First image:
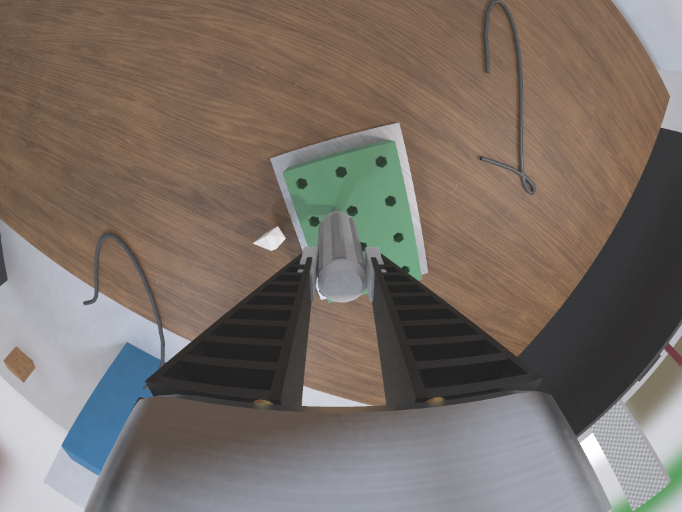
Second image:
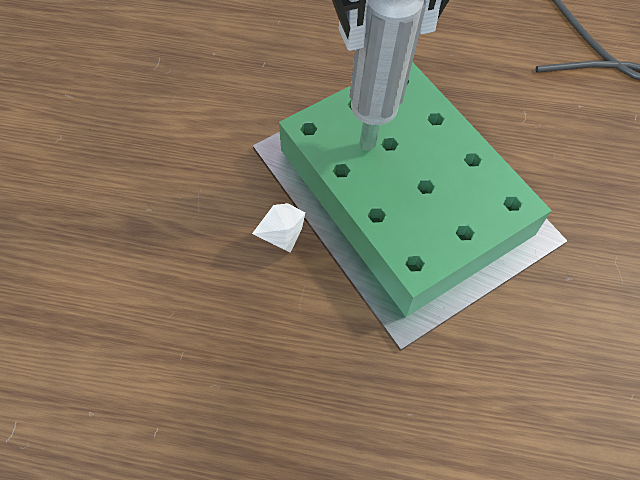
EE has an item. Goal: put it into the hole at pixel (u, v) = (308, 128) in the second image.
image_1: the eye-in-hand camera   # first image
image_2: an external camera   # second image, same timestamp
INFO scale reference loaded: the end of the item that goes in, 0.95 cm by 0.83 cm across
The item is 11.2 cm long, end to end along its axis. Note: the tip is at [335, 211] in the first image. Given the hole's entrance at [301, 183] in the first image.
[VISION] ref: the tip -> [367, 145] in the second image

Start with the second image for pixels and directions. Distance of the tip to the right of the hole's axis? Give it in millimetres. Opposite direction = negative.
34.8

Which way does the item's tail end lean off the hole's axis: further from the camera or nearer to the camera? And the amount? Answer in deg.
1 degree nearer

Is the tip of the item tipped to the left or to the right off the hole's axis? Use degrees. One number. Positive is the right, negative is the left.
-2

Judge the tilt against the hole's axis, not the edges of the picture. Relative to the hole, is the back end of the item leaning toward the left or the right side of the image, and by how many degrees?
Toward the right side, 2 degrees

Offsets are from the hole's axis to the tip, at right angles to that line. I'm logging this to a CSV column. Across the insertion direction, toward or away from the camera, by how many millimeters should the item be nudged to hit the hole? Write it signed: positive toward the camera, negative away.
-12.5

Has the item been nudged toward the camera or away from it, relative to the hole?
Toward it

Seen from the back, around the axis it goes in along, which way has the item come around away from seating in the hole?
Clockwise

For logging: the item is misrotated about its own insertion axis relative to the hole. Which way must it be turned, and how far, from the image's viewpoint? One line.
counterclockwise 16 degrees
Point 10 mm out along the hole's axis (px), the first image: [300, 186]
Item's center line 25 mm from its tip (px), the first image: [336, 222]
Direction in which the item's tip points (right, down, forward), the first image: [-0.04, -0.47, 0.88]
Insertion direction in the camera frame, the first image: [-0.02, -0.45, 0.90]
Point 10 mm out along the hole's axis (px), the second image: [308, 118]
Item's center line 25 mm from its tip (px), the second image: [372, 118]
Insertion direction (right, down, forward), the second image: [0.00, 0.46, 0.89]
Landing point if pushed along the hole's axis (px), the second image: [366, 148]
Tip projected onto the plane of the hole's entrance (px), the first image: [335, 210]

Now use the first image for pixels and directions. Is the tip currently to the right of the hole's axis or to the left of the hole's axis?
Right

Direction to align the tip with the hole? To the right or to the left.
Left

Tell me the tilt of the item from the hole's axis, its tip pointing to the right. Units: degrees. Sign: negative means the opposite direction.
-2

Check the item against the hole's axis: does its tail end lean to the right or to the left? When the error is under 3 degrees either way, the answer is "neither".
neither
